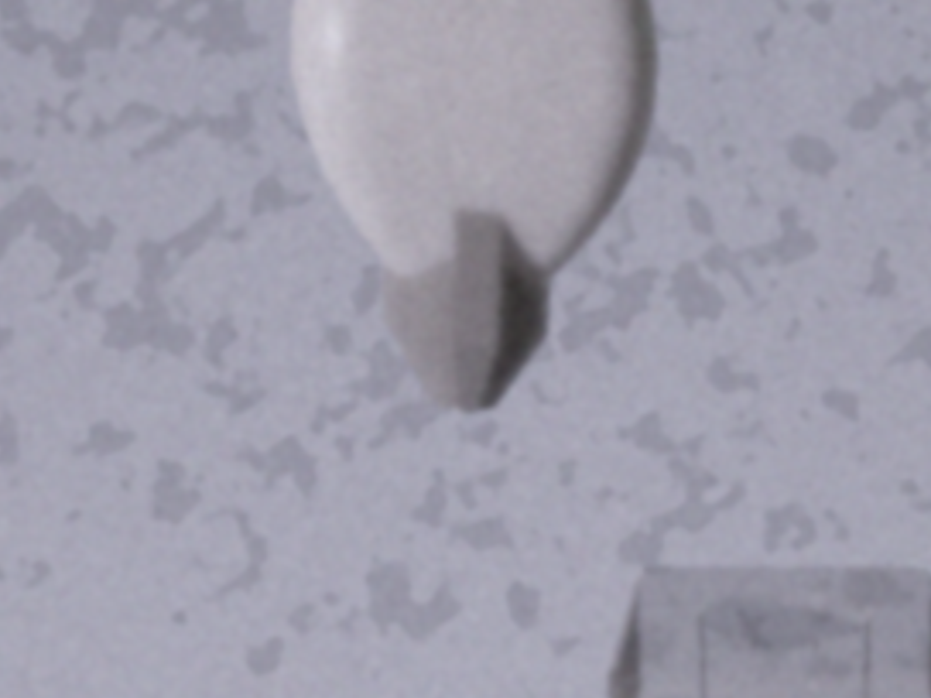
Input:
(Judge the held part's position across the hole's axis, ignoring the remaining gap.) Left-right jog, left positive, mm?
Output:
-13.8 mm
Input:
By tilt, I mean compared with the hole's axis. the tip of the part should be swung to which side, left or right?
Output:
right
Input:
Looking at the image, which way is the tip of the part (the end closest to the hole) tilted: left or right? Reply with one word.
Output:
left
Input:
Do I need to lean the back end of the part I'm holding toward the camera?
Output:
No.
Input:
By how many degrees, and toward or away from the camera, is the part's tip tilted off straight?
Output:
3 degrees, away from the camera.
